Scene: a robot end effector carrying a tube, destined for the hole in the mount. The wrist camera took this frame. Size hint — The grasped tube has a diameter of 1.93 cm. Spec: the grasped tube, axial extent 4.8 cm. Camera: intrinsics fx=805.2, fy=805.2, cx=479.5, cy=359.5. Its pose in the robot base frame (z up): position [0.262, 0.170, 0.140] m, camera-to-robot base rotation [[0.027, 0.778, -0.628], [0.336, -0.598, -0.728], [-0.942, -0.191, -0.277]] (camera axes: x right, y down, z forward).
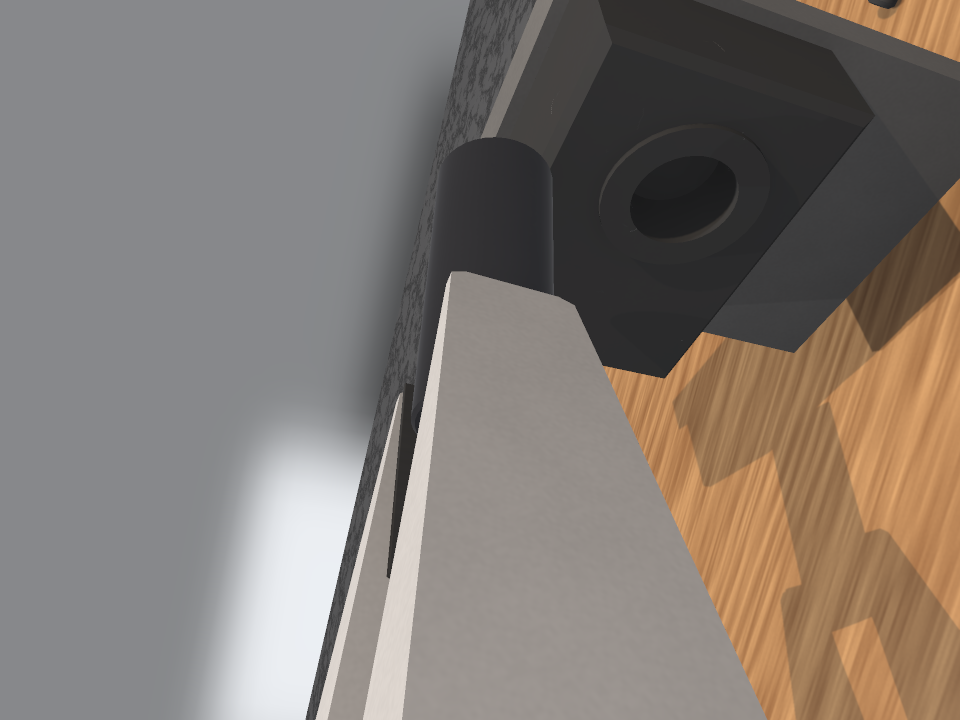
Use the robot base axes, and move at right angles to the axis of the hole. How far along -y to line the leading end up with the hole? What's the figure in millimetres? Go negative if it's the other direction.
-3
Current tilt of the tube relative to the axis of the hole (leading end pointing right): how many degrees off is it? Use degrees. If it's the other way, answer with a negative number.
6
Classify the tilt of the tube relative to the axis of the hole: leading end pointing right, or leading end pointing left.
Right
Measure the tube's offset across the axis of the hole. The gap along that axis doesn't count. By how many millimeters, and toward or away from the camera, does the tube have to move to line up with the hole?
18 mm away from the camera.
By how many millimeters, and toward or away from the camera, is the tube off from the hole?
18 mm toward the camera.
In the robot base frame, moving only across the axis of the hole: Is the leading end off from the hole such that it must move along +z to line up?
No
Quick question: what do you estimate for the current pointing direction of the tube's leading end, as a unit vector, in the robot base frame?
[-1.00, 0.07, -0.05]
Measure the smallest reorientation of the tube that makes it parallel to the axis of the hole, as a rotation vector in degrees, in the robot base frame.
[0, 3, 7]
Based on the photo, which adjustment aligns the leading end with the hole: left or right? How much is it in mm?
Right, 31 mm
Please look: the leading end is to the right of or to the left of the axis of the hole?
Left
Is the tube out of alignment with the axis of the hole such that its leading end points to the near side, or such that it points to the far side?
Near side
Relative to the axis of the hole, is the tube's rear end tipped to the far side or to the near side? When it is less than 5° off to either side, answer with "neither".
neither
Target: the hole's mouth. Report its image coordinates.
(683, 201)
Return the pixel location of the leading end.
(495, 183)
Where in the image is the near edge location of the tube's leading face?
(479, 138)
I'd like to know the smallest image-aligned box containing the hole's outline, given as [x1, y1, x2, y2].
[630, 156, 738, 242]
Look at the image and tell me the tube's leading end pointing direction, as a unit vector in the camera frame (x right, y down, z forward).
[0.05, -0.81, 0.59]
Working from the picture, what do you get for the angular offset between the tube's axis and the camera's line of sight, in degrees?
42°
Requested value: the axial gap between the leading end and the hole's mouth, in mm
5 mm
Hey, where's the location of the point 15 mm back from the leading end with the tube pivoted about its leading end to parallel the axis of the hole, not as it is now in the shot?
(500, 242)
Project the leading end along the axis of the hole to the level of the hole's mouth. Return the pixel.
(493, 166)
